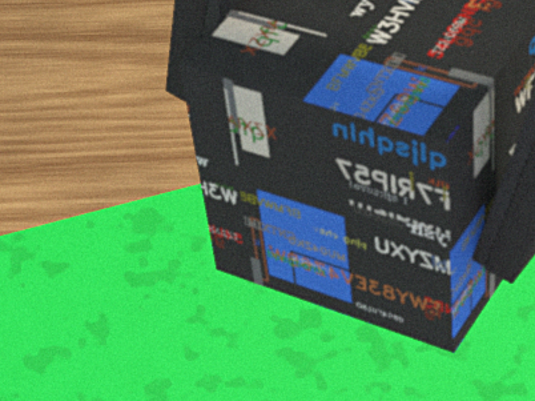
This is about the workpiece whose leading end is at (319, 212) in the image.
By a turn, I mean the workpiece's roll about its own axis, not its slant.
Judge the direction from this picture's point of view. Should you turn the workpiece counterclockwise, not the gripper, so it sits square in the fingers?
No
